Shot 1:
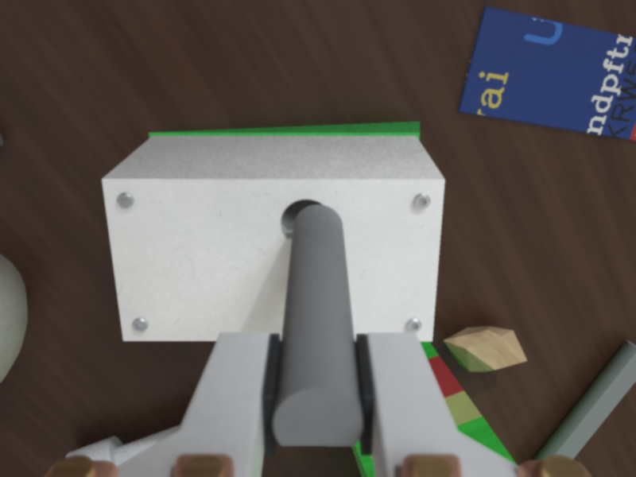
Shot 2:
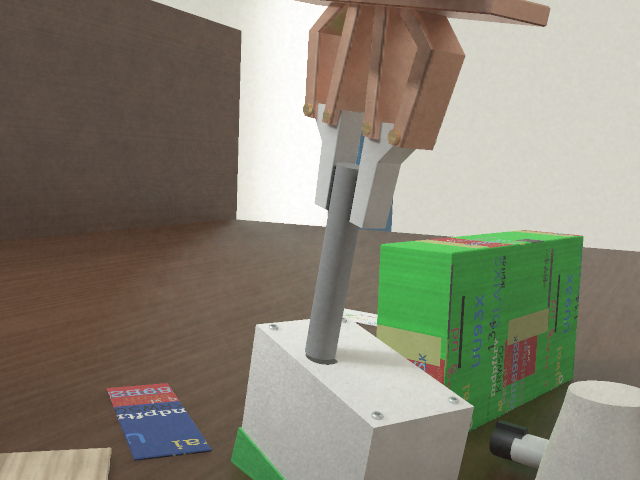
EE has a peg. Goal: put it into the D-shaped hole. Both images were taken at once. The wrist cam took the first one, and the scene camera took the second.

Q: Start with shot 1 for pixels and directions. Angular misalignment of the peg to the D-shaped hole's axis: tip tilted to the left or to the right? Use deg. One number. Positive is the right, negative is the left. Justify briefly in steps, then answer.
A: Tip at [317, 228]
50 mm back along its center line: [317, 328]
If it were straight, that would be at [316, 324]
The difference has a component of 1.3 px to the right
At about 5.44 px/mm, that's 1.3 / 5.44 = 0.2 mm
Its tail end leans asin(0.2 / 50) = 0° that way
Final answer: 0

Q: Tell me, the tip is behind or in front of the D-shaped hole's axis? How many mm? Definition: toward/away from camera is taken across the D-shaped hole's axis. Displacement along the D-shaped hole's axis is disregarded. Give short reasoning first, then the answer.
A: Shot 1: tip at [317, 228], D-shaped hole at [306, 224]
Shot 2: tip at [320, 352], D-shaped hole at [322, 356]
Let g be the gap along the axis, d the offset away from shot 1's camera, and s the offset to the right in shot 1
s ≈ 3.0 mm
In shot 1 it looks 0.8 mm out along the axis: 0.35 g + 0.94 d - 0.03 s = 0.8
In shot 2 it looks 1.5 mm out along the axis: 0.91 g + 0.24 d + 0.35 s = 1.5
Solving: g = 0.3 mm, d = 0.8 mm
Final answer: behind, 0.8 mm

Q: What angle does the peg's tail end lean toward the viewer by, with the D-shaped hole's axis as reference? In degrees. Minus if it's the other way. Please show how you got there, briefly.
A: Tip at [317, 228]
50 mm back along its center line: [317, 328]
If it were straight, that would be at [316, 324]
The difference has a component of 3.8 px away from the viewer
At about 4.78 px/mm, that's 3.8 / 4.78 = 0.8 mm
Its tail end leans asin(0.8 / 50) = 1° that way, so its tip points toward the viewer
Final answer: -1

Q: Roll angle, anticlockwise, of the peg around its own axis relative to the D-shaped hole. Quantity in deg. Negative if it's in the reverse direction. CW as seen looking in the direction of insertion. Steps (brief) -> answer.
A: Across its tip, its midline runs from [293, 227] to [342, 228]
Matched to the D-shaped hole, that would run from [293, 228] to [342, 228]
So it's rolled about 1° clockwise
Final answer: -1

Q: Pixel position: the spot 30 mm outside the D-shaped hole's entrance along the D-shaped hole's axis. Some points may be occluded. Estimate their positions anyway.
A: [303, 273]

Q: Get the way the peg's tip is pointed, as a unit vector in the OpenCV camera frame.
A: [0.00, -0.38, 0.92]

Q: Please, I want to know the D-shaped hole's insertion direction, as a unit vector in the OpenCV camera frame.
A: [0.00, -0.37, 0.93]

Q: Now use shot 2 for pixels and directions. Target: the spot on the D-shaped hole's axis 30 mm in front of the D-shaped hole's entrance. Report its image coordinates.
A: [334, 286]

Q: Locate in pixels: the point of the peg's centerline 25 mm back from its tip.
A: [330, 295]

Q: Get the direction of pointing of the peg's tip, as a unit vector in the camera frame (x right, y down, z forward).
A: [-0.16, 0.95, 0.25]

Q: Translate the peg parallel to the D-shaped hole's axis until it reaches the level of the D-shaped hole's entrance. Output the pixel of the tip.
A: [320, 353]

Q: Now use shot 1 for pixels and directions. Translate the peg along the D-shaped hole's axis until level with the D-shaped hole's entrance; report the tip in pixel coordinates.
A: [317, 227]
